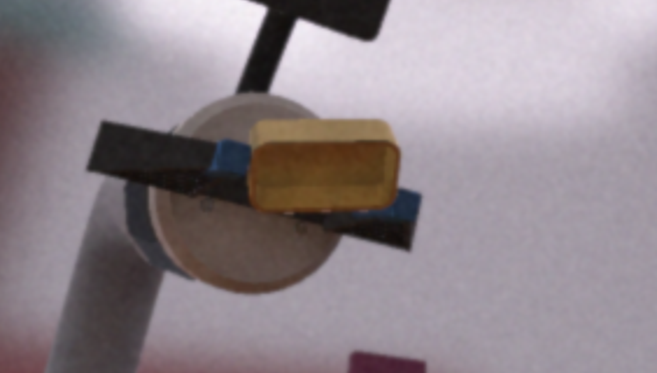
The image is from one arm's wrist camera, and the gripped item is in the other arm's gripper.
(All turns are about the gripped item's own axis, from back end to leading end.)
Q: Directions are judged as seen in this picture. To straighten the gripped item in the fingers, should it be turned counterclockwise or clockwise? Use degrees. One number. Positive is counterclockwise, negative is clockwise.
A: -19
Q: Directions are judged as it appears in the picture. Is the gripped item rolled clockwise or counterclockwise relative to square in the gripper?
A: Counterclockwise
